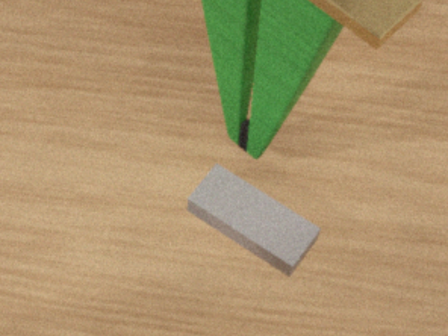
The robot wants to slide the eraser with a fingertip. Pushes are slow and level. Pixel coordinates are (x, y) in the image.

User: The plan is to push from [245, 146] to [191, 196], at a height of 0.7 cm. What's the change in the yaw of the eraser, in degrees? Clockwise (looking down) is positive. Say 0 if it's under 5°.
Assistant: -34
